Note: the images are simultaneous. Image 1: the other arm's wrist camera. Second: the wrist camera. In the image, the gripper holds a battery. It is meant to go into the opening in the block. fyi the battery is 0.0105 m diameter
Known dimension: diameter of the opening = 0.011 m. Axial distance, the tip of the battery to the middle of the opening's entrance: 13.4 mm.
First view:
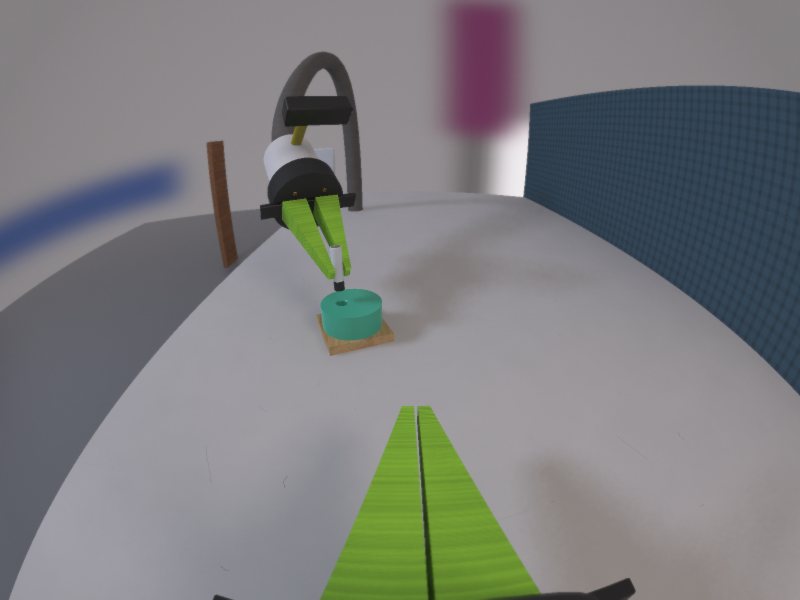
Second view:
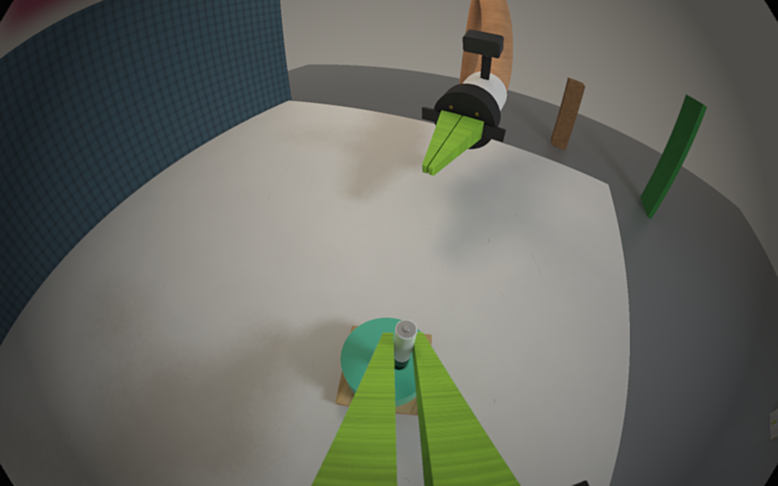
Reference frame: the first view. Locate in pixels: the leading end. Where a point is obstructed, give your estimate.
[339, 289]
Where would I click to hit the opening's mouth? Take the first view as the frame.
[342, 302]
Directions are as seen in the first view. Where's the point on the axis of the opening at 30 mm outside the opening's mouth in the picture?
[340, 274]
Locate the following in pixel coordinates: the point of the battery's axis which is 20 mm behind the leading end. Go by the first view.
[337, 270]
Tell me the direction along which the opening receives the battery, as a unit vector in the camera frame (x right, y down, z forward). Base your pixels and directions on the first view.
[-0.01, 0.88, 0.47]
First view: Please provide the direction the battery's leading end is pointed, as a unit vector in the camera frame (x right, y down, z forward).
[0.01, 0.88, 0.47]
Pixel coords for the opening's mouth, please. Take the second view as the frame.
[398, 361]
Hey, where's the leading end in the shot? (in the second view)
[400, 359]
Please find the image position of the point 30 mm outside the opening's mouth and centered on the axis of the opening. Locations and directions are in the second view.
[400, 344]
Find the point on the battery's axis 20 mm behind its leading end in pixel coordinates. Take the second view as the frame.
[402, 347]
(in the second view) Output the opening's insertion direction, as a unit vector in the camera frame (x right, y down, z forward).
[-0.01, 0.69, 0.72]
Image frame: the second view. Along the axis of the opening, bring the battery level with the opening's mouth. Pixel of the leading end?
[399, 365]
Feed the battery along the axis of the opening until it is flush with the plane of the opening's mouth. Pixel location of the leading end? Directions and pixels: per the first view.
[340, 301]
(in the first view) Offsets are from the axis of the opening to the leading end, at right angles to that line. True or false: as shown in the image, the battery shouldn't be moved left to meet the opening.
True
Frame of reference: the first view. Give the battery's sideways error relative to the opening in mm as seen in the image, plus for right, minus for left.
-1.6 mm
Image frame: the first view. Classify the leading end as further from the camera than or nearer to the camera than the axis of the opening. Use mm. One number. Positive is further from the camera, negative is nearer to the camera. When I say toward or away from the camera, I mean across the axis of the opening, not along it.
2.6
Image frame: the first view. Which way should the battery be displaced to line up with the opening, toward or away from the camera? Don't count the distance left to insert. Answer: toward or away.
toward
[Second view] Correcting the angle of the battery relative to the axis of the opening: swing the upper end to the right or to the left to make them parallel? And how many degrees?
1° left
